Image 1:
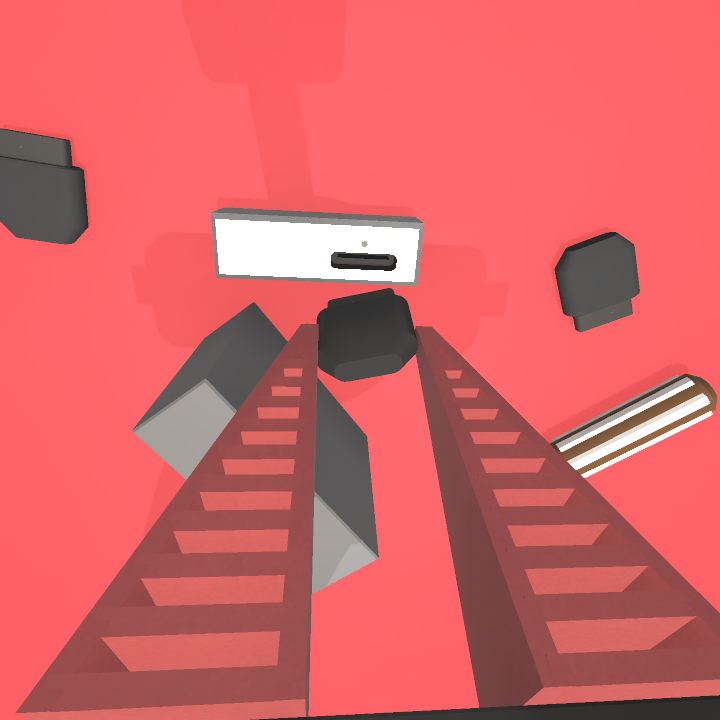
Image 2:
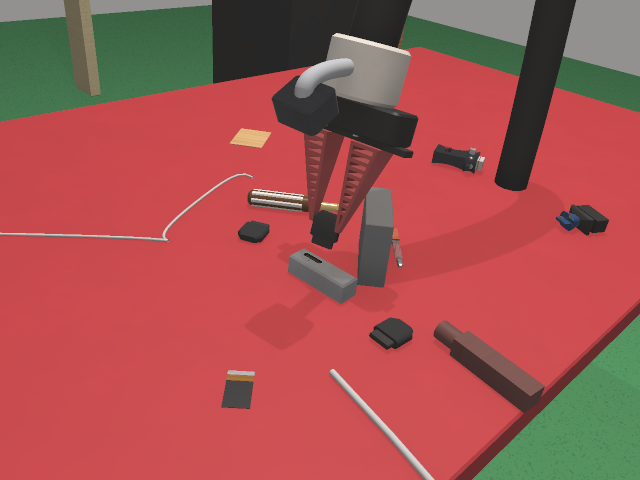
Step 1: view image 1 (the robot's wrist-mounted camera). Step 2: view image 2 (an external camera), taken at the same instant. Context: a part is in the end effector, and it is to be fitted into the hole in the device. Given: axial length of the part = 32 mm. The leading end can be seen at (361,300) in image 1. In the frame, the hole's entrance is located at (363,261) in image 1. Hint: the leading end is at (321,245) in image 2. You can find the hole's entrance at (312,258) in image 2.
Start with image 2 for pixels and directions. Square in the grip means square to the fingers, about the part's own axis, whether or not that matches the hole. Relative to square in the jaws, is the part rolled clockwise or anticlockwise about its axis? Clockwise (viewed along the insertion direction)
anticlockwise
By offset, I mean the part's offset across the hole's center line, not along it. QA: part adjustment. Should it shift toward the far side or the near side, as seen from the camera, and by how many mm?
Near side, 7.2 mm
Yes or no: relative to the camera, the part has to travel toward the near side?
Yes
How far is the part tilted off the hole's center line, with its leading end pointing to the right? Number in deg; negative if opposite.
-8.9
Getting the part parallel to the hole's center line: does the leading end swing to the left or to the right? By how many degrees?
right, 8.9 deg
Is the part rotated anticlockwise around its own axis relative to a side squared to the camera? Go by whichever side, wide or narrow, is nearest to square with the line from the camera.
no
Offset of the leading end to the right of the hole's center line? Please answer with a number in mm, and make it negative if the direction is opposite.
6.9
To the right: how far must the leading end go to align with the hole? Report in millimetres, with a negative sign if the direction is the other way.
-6.9
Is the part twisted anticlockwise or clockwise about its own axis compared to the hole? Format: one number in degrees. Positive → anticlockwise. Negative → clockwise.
14.9
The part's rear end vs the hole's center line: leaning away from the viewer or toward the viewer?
away
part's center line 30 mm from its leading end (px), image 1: (367,362)
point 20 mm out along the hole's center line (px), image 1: (367,275)
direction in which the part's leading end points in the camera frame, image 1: [-0.05, -0.64, 0.76]
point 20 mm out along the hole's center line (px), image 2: (314,239)
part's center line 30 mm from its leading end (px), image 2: (329,215)
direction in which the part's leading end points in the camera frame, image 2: [-0.24, 0.92, 0.31]
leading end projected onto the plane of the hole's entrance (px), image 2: (320,254)
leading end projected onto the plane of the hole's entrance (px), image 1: (359,291)
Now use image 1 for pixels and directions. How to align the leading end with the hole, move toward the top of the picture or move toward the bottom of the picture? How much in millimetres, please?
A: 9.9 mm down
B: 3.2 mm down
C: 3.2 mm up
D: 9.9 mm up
D
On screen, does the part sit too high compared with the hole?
No
